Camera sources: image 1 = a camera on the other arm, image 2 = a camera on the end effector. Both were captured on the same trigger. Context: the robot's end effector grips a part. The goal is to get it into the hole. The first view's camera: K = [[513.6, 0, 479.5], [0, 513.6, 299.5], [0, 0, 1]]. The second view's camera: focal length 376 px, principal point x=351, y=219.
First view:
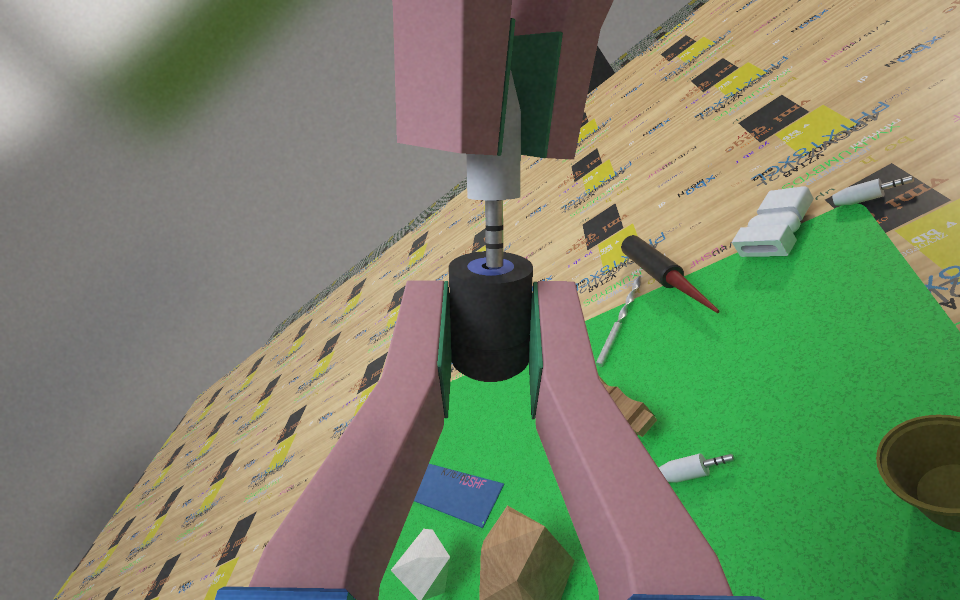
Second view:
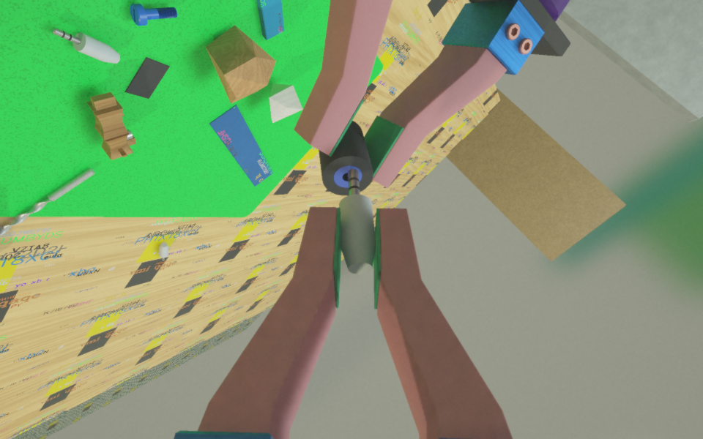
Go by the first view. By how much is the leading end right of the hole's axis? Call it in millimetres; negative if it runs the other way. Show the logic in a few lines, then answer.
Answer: Leading end at x=494, y=267, hole at x=490, y=266
Gap along the axis ≈ 1.1 mm
Pushed straight in, it lands at x=494, y=272
Its miss has a component of 4.0 px right
Scale that way ≈ 4.89 px/mm
Offset = 4.0 / 4.89 = 0.8 mm
=> 0.8

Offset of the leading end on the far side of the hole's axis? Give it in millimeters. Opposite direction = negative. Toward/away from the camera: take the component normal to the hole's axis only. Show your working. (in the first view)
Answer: The first view: leading end at x=494, y=267, hole at x=490, y=266
The second view: leading end at x=352, y=171, hole at x=347, y=176
Let g be the gap along the axis, d the offset away from the first view's camera, and s the offset to the right in the first view
s ≈ 0.8 mm
In the first view it looks -0.3 mm out along the axis: 0.92 g + 0.38 d = -0.3
In the second view it looks 2.0 mm across the axis (right is positive): -0.74 d - 0.67 s = 2.0
Solving: g = 1.1 mm, d = -3.4 mm
=> -3.4

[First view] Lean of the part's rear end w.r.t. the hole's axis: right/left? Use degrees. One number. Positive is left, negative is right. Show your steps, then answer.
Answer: Leading end at x=494, y=267
20 mm back along its center line: x=493, y=164
If it were straight, that would be at x=495, y=167
The difference has a component of 2.3 px left
At about 5.37 px/mm, that's 2.3 / 5.37 = 0.4 mm
Its rear end leans asin(0.4 / 20) = 1° that way, so its leading end points right
=> 1

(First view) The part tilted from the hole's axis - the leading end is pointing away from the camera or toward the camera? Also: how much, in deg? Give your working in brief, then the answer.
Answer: Leading end at x=494, y=267
20 mm back along its center line: x=493, y=164
If it were straight, that would be at x=495, y=167
The difference has a component of 3.4 px away from the camera
At about 1.13 px/mm, that's 3.4 / 1.13 = 3.0 mm
Its rear end leans asin(3.0 / 20) = 9° that way, so its leading end points toward the camera
=> toward, 9°
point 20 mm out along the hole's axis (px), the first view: x=491, y=168
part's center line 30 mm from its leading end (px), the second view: x=358, y=248
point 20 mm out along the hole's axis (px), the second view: x=356, y=219
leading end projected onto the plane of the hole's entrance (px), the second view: x=352, y=169

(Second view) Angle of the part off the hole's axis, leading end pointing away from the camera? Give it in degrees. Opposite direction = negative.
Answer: -7
